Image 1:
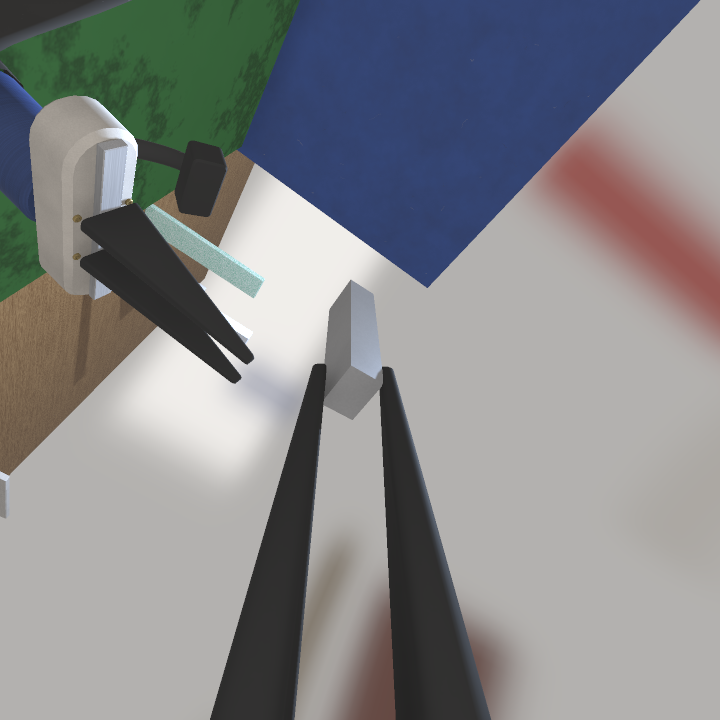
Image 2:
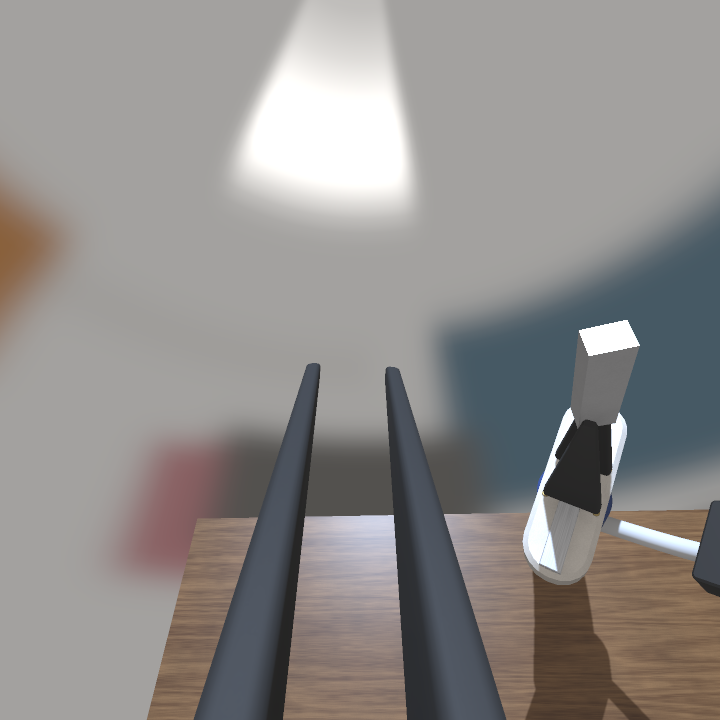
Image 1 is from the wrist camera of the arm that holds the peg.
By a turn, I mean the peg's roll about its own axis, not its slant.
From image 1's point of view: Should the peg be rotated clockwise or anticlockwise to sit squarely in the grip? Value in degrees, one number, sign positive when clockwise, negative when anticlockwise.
-31
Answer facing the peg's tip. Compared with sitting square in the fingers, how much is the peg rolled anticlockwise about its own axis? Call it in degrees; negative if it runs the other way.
31
